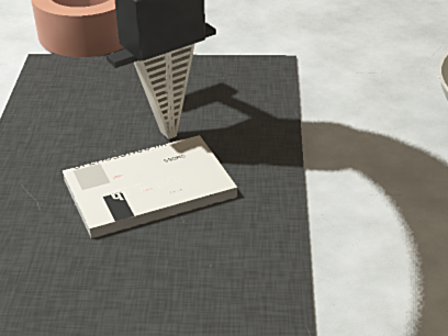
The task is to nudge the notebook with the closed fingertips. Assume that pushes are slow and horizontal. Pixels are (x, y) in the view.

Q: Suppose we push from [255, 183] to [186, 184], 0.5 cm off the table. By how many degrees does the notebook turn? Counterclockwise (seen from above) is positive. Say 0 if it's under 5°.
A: 0
